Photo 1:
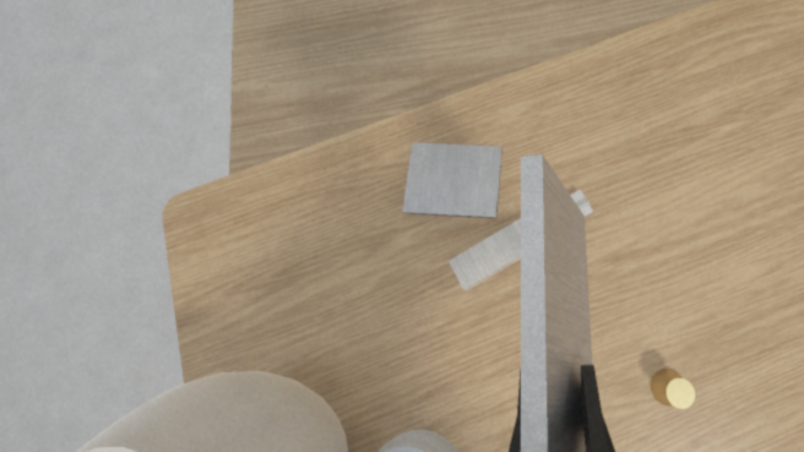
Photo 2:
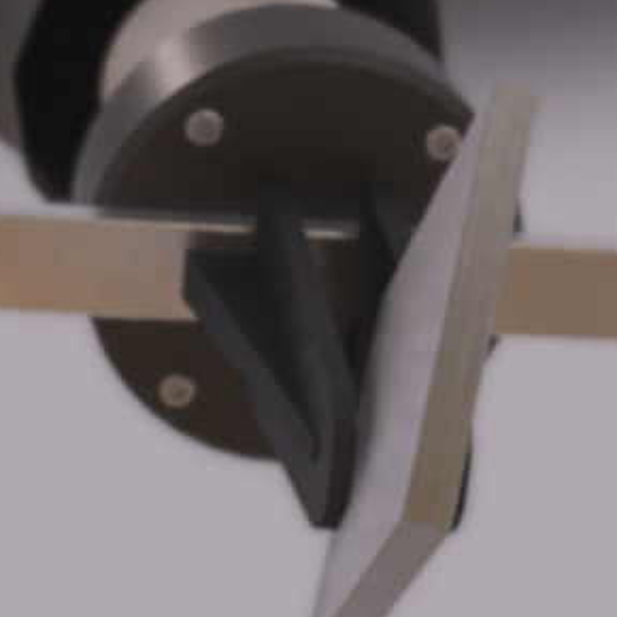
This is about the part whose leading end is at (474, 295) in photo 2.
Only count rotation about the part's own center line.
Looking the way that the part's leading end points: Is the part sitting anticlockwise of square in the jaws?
Yes
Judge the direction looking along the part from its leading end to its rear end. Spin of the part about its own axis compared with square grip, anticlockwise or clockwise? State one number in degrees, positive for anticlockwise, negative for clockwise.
-14
